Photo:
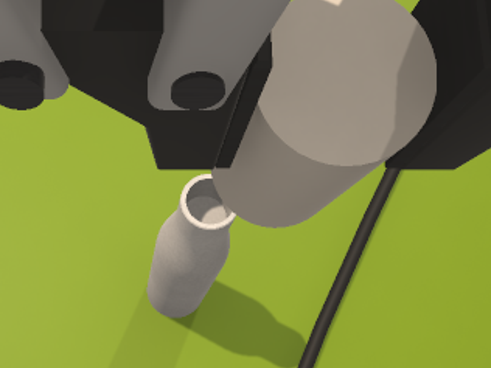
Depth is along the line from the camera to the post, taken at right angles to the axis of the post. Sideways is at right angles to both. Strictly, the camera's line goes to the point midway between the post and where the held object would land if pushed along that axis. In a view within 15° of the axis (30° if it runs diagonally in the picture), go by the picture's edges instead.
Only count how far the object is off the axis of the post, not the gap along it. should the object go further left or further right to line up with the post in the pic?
further left
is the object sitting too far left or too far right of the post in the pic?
too far right
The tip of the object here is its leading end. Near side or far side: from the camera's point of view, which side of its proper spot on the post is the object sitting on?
Near side
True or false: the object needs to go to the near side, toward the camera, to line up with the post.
False
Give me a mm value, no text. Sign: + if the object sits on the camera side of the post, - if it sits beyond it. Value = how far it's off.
10.4
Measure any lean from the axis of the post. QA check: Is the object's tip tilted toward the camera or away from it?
The tip is tilted 6° away from the camera.
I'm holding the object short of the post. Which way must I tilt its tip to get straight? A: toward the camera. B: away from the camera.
A
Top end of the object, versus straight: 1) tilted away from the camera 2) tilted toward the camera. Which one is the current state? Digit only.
2
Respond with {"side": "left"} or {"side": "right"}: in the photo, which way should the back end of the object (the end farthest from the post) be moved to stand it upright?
{"side": "left"}
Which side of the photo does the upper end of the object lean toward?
The right.
